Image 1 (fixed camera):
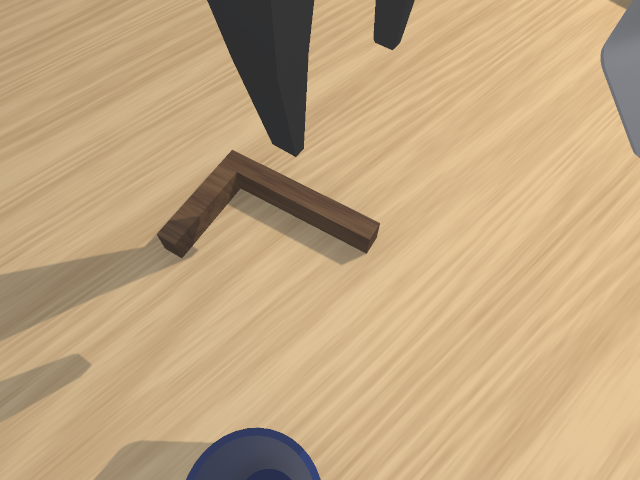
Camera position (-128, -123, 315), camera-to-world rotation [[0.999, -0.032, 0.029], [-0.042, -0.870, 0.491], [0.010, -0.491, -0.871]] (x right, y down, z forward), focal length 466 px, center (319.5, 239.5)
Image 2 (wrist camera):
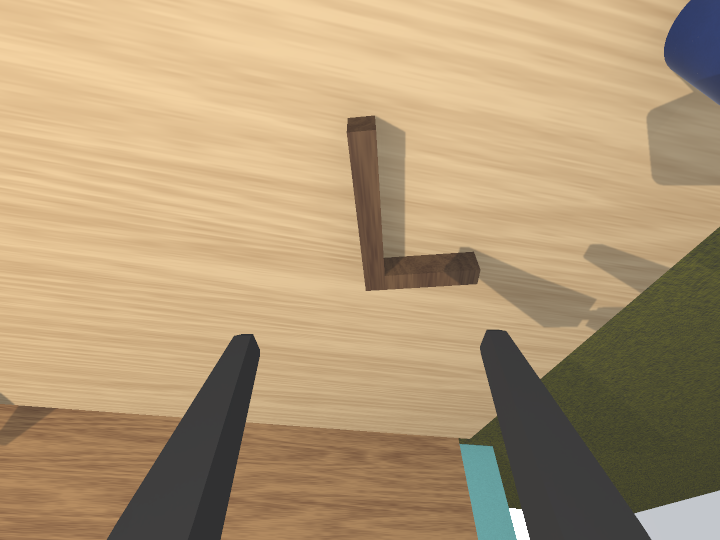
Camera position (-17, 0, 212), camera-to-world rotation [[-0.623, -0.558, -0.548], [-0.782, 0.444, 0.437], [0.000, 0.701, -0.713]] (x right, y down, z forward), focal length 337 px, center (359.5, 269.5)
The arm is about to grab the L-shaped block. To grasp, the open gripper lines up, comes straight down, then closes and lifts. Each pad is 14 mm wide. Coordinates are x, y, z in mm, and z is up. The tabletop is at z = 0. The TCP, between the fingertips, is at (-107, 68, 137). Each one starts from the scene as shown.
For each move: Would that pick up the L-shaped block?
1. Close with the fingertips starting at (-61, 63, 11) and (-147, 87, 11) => No
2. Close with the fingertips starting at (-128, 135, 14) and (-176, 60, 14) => Yes
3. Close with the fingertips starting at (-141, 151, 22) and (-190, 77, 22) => No
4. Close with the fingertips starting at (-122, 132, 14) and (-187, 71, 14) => Yes
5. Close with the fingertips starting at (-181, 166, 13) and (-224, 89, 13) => No
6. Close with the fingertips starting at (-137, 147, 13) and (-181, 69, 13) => Yes
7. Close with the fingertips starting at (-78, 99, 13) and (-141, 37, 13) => Yes
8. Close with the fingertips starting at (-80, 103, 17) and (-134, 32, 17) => Yes
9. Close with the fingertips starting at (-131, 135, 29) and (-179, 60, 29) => No
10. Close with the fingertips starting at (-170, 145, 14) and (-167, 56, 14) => Yes
